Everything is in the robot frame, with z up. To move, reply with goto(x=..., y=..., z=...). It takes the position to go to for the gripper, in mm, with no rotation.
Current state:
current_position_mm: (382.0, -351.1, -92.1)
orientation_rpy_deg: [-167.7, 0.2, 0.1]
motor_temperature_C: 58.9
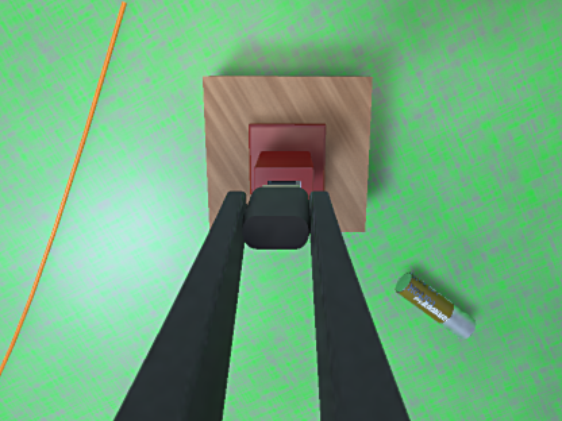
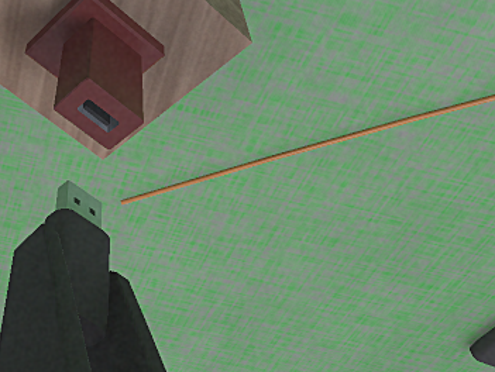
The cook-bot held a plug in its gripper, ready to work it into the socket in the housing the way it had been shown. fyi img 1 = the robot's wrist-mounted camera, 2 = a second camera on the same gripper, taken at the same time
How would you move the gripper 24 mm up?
goto(x=382.0, y=-351.1, z=-68.1)
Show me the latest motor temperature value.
58.9 C
